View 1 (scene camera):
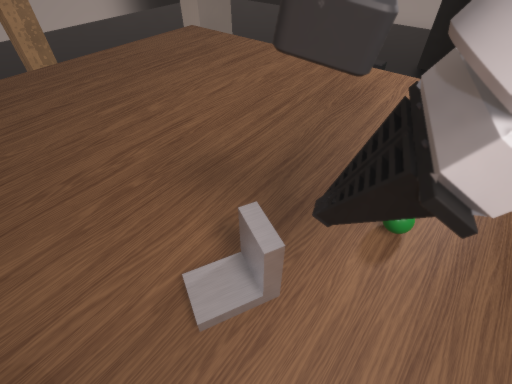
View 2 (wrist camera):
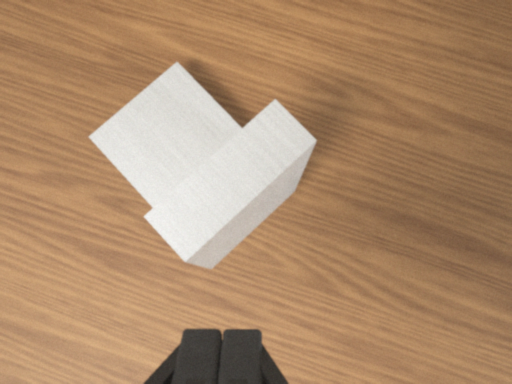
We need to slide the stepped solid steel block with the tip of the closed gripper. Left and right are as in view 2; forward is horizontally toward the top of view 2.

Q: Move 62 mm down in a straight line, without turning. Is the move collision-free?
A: Yes.
